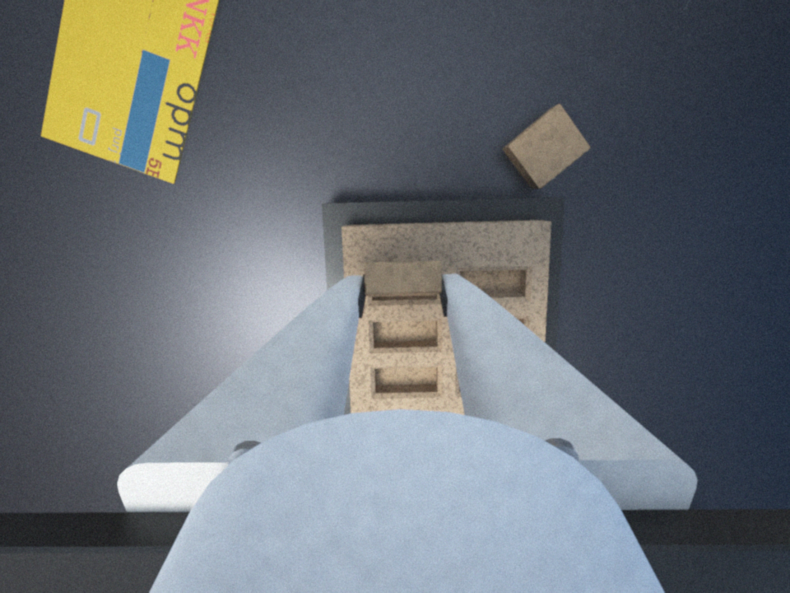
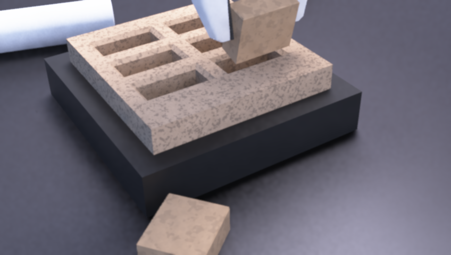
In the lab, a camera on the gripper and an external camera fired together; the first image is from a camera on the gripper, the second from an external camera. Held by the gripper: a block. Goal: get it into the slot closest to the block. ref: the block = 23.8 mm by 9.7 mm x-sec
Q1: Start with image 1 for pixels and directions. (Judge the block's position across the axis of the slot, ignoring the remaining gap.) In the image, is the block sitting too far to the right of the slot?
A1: No

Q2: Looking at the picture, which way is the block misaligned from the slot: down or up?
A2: Up

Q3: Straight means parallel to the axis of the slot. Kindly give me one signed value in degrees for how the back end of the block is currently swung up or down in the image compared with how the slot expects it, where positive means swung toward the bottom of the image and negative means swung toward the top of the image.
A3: -15.0°

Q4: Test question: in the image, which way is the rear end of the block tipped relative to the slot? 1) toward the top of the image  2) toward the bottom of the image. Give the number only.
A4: 1
